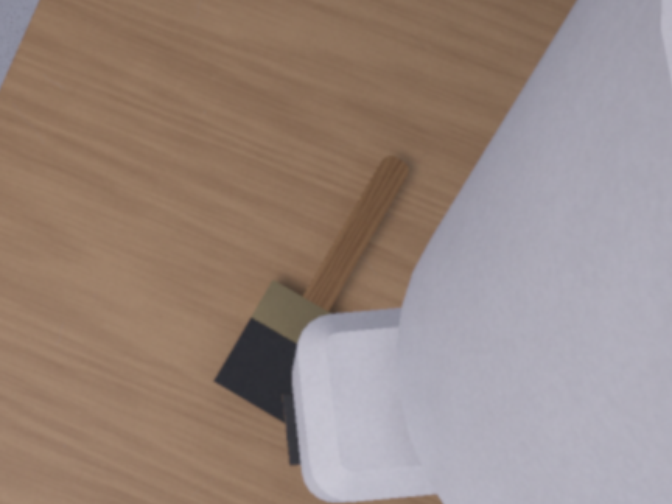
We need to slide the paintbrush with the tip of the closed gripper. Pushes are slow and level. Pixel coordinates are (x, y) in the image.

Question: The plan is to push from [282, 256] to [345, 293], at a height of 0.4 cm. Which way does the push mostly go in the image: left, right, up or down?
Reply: right

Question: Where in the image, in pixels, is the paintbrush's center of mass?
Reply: [310, 312]

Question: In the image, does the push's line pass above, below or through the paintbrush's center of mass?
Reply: Above it

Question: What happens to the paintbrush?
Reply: It slides, and turns clockwise by about 20° (seen from above).
